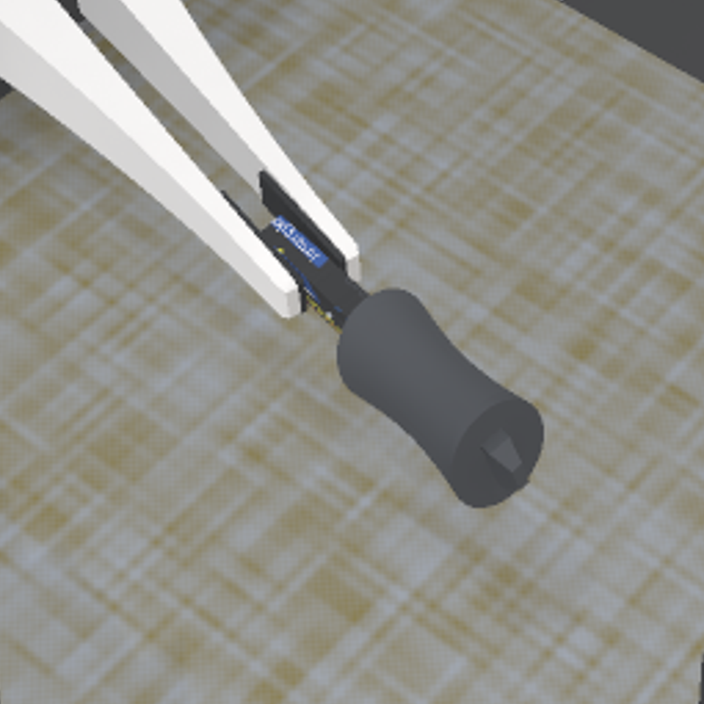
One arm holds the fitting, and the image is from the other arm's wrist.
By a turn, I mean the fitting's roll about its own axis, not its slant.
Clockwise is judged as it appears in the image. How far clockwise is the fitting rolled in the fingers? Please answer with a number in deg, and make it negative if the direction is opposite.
-15
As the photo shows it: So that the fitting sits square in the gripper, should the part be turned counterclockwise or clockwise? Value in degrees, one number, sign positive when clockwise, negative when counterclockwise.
15
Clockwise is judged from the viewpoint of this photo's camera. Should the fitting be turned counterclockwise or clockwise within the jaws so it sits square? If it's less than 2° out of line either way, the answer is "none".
Clockwise
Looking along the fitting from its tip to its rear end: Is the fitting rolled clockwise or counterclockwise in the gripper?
Counterclockwise
